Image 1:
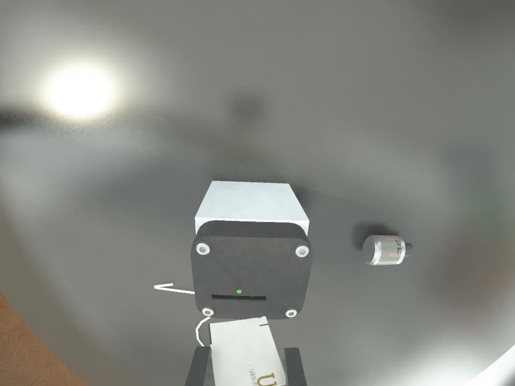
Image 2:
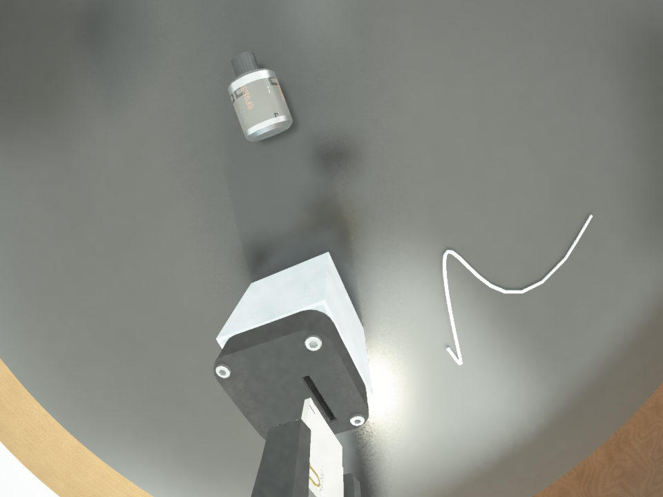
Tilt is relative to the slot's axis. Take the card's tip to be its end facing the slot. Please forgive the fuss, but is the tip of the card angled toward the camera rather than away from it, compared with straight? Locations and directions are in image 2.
No

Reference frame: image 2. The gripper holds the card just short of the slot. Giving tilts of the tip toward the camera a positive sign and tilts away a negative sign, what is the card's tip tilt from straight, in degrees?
-11°

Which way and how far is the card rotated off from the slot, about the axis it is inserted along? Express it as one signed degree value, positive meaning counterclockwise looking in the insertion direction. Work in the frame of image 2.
+3°

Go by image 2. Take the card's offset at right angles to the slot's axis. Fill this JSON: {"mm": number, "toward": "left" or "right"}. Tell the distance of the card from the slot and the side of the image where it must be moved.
{"mm": 2.0, "toward": "left"}
